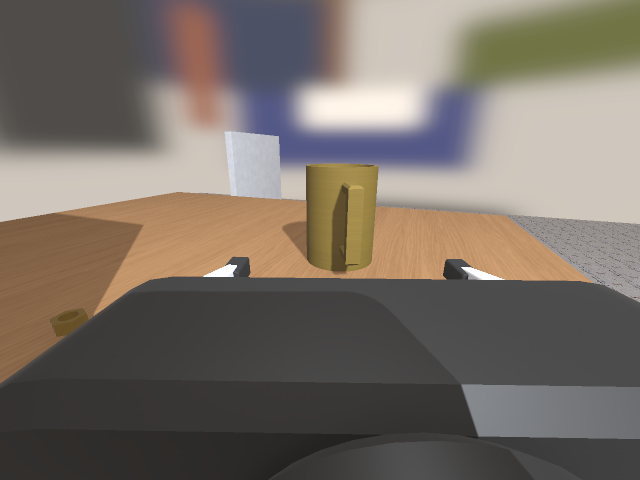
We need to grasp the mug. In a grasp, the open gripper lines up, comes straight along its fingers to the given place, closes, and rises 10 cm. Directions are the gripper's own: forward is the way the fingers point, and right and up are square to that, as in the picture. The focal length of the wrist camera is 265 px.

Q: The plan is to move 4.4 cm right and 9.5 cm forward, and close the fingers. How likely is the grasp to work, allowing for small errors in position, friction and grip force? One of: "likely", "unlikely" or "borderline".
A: likely
